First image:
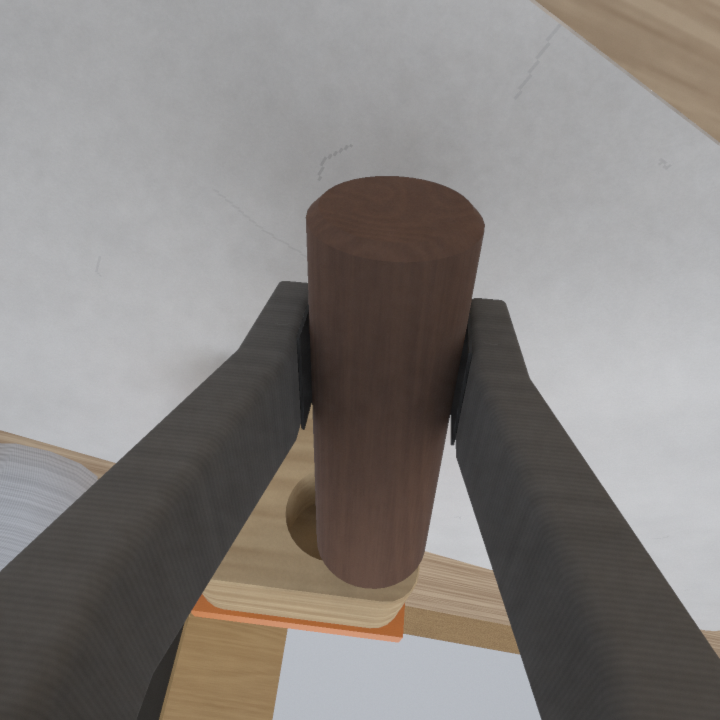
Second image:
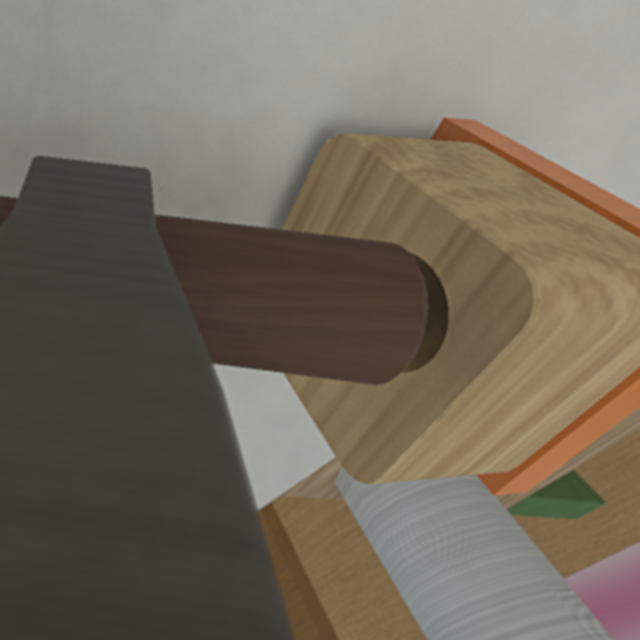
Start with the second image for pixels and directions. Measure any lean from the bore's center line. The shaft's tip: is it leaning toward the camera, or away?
toward
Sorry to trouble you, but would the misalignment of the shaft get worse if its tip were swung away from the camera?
No
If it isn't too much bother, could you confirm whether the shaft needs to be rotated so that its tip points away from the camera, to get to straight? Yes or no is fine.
Yes
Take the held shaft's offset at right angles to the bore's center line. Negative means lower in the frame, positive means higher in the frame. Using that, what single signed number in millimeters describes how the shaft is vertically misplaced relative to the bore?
-0.7 mm
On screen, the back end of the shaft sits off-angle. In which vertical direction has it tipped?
Up
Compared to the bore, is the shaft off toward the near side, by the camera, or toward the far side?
Toward the near side, 15.7 mm.
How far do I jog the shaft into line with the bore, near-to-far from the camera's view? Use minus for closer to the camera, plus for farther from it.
+15.7 mm
